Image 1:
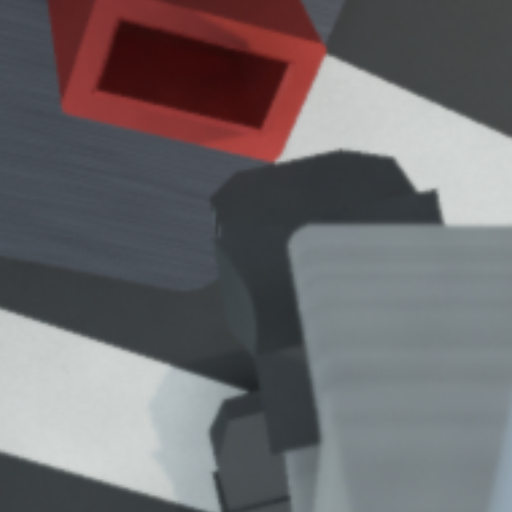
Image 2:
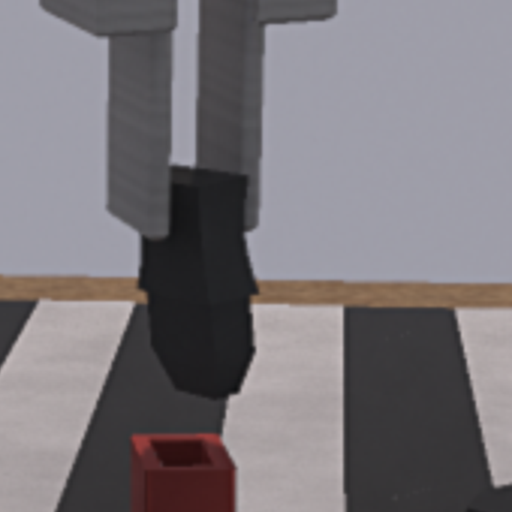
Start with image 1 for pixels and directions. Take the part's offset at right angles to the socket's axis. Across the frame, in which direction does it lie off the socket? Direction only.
right
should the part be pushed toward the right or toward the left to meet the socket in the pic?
toward the left
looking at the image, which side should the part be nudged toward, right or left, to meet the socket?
left
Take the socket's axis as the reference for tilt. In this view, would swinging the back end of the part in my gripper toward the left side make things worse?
No
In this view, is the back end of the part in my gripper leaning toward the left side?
No
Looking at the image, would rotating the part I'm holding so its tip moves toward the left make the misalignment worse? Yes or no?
Yes
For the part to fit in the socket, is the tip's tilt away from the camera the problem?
Yes
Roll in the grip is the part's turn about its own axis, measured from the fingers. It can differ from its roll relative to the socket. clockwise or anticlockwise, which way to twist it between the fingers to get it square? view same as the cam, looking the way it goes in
clockwise
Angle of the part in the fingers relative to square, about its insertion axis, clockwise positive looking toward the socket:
-10°
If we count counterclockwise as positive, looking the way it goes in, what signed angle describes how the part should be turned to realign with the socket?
-28°
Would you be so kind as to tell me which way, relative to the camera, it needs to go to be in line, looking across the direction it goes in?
Toward the camera
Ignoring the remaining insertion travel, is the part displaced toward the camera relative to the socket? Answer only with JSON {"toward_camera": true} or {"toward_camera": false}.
{"toward_camera": false}
